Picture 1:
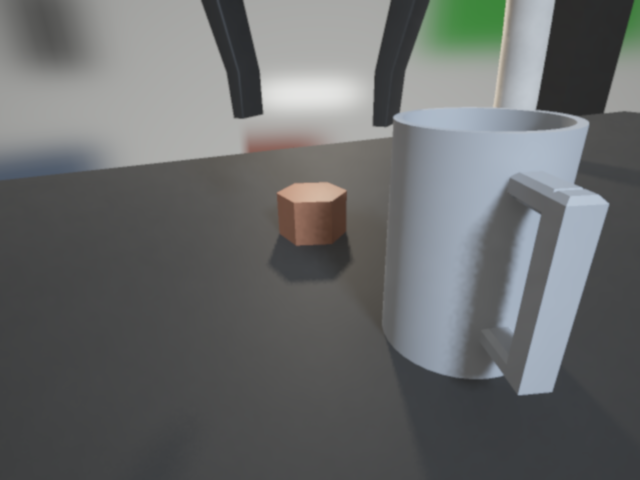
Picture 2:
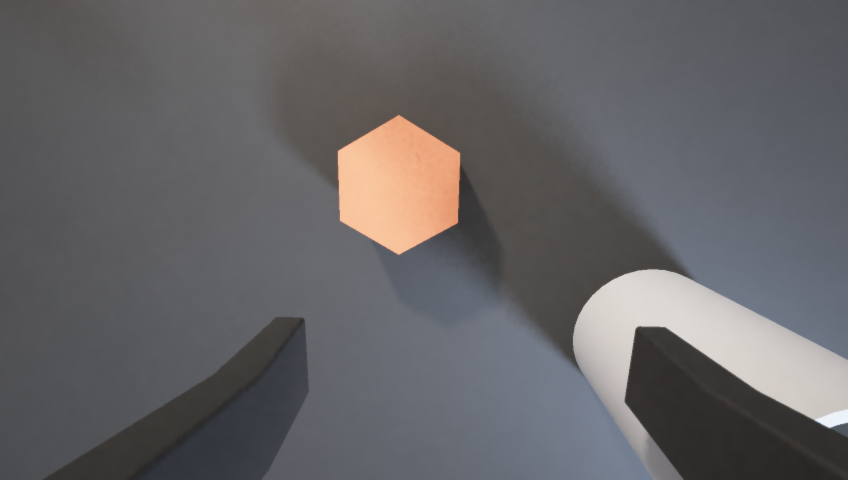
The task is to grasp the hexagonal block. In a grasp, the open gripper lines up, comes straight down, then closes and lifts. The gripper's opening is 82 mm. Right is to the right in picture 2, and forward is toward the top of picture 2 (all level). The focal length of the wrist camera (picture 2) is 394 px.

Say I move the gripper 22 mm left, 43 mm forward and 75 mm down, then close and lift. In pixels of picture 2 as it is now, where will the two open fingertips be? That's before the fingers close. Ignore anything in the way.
(303, 169) and (500, 172)

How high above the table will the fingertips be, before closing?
15 mm

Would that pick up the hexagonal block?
Yes.

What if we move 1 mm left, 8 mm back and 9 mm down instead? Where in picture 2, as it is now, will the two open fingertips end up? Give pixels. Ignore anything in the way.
(313, 367) and (605, 375)

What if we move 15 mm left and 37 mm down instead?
(296, 302) and (533, 308)
